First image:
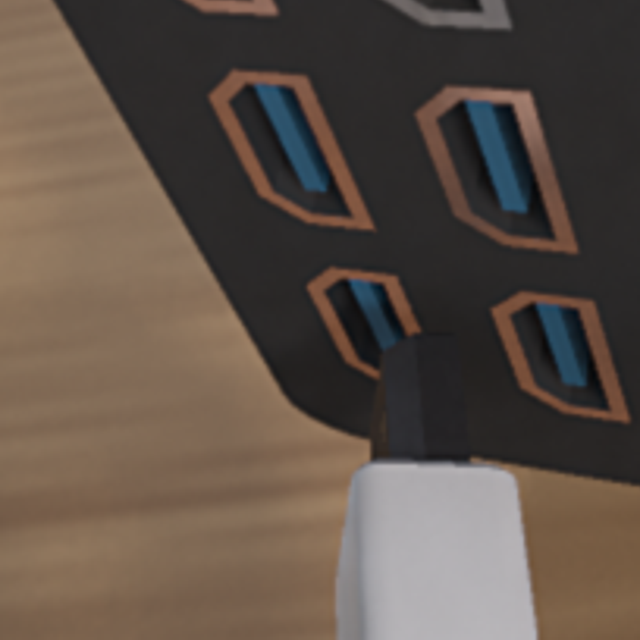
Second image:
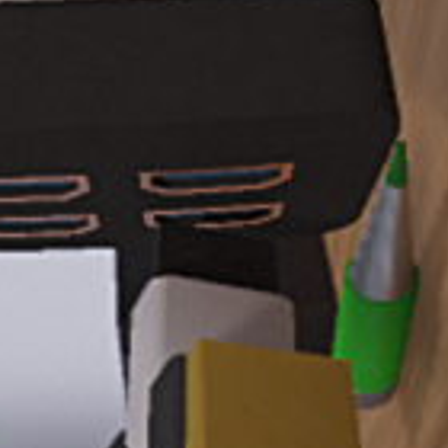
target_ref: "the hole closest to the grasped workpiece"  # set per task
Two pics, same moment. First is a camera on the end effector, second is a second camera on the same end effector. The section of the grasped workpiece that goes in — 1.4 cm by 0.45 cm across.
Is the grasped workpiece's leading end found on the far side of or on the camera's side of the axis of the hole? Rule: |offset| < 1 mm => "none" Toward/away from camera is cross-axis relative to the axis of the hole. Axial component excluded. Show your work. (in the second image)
The second image: leading end at [212, 240], hole at [213, 217]
The first image: leading end at [409, 391], hole at [374, 330]
Let g be the gap along the axis, d the offset away from the second image's camera, and s the offset to the right in the second image
s ≈ -0.3 mm
In the second image it looks 2.7 mm out along the axis: 0.95 g + 0.32 d = 2.7
In the first image it looks 3.1 mm across the axis (right is positive): -0.93 d + 0.38 s = 3.1
Solving: g = 4.0 mm, d = -3.5 mm
Answer: Camera's side
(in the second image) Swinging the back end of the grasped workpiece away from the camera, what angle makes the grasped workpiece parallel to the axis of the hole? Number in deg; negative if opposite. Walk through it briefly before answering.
If it were straight, the grasped workpiece would be seen about 72° from end-on
It's seen about 55° from end-on
Its back end leans 72 - 55 = 17° towards the camera, so its leading end points away from the camera
Answer: 17
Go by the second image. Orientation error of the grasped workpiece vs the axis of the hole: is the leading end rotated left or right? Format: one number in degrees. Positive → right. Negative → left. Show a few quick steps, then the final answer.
Leading end at [212, 240]
10 mm back along its center line: [212, 313]
If it were straight, that would be at [219, 323]
The difference has a component of 6.3 px left
At about 9.02 px/mm, that's 6.3 / 9.02 = 0.7 mm
Its back end leans asin(0.7 / 10) = 4° that way, so its leading end points right
Answer: 4
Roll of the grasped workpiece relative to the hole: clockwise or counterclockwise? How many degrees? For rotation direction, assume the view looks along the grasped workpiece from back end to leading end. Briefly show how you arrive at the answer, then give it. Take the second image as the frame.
Across its leading end, its midline runs from [154, 228] to [269, 251]
Matched to the hole, that would run from [152, 239] to [273, 240]
So it's rolled about 18° clockwise
Answer: 18° clockwise
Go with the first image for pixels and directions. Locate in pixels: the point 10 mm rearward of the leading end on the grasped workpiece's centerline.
[422, 543]
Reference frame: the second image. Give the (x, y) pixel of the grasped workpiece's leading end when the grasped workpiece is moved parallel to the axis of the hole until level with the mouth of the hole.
[210, 208]
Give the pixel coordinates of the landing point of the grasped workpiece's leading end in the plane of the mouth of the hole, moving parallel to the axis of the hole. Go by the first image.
[421, 334]
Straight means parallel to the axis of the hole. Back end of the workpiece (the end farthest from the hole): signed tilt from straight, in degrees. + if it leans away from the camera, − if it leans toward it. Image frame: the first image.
-10°
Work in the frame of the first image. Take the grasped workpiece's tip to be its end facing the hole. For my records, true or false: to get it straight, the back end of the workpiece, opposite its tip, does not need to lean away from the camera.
False
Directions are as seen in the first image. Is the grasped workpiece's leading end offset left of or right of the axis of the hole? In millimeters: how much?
3.1 mm right
